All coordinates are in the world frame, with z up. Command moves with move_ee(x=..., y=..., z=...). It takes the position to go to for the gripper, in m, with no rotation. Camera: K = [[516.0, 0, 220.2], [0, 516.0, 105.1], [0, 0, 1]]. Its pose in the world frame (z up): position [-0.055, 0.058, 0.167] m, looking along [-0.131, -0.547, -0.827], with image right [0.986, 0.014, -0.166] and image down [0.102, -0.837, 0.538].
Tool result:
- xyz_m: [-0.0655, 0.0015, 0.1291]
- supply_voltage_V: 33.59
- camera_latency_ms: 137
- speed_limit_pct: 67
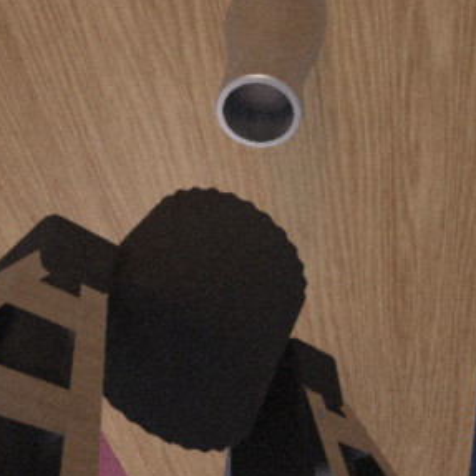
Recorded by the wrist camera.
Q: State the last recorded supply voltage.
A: 33.59 V

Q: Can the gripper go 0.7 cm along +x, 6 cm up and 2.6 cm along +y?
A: move_ee(x=-0.0585, y=0.0275, z=0.1891)
